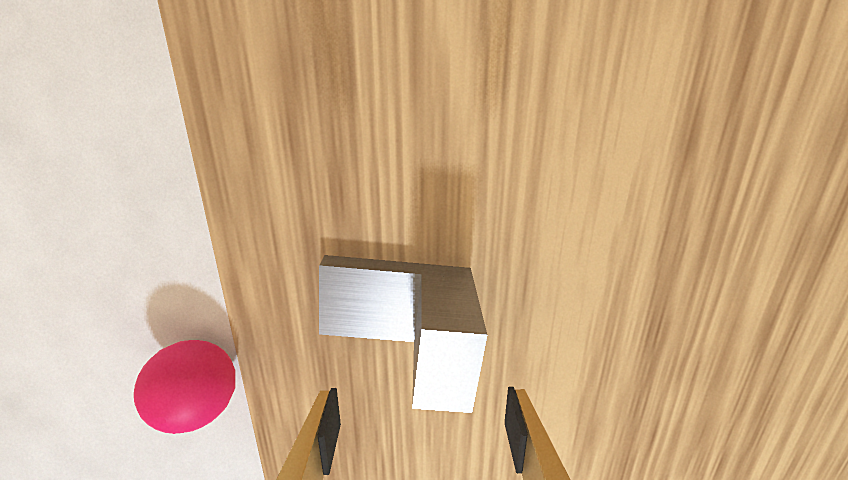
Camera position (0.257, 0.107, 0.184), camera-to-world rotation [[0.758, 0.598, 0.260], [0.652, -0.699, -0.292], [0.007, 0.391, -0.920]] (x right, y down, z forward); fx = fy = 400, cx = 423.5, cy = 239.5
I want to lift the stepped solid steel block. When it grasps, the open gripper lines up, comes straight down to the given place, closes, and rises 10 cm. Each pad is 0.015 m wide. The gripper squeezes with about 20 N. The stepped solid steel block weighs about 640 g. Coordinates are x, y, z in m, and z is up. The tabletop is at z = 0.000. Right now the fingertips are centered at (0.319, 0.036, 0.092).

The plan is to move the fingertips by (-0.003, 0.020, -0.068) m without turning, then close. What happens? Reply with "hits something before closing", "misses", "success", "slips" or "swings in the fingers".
misses
